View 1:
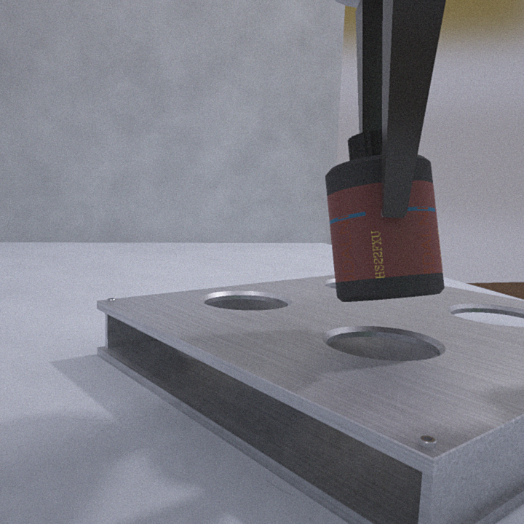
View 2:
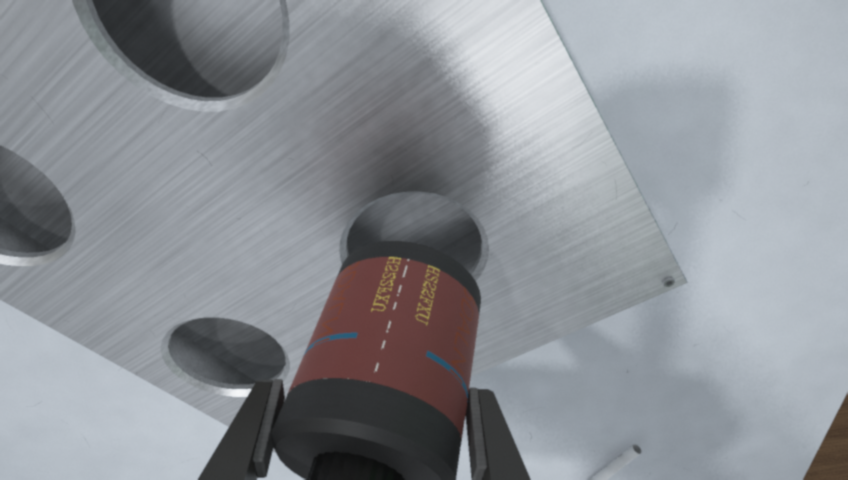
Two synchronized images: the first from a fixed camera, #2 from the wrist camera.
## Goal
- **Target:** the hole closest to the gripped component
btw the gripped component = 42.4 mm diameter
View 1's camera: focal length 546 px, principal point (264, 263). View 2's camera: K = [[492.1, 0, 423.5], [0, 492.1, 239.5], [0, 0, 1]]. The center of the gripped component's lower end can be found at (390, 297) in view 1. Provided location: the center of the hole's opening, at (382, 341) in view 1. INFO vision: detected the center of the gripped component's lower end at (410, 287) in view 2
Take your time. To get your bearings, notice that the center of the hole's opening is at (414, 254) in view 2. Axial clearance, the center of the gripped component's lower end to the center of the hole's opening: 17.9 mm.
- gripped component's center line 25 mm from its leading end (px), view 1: (383, 236)
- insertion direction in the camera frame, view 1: [-0.04, 0.99, 0.14]
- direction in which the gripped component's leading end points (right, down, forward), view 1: [0.09, 0.99, -0.06]
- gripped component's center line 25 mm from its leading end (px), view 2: (390, 360)
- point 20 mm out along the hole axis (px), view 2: (414, 297)
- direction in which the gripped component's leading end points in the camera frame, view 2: [0.19, -0.69, 0.70]
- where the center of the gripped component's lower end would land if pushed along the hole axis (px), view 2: (410, 249)
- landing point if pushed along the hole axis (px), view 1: (387, 340)
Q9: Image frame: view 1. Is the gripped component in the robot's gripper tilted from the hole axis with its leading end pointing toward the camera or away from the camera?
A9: toward
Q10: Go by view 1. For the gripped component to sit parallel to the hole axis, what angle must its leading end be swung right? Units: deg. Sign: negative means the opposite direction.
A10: -10
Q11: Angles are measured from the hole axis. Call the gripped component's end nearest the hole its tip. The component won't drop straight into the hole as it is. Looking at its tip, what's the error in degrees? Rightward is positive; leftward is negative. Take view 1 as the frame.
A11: +10°
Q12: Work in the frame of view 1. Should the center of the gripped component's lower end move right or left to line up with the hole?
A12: left
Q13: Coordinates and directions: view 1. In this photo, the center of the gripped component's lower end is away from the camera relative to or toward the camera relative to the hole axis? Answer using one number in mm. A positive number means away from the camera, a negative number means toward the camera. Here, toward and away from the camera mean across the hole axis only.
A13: 1.8
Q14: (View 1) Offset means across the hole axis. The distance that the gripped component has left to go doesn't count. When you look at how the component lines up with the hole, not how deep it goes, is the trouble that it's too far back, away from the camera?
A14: Yes
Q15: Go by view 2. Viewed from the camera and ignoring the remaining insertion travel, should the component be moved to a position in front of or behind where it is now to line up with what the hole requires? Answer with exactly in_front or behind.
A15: behind
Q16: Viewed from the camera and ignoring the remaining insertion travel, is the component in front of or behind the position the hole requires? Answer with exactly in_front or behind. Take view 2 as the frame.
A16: in_front
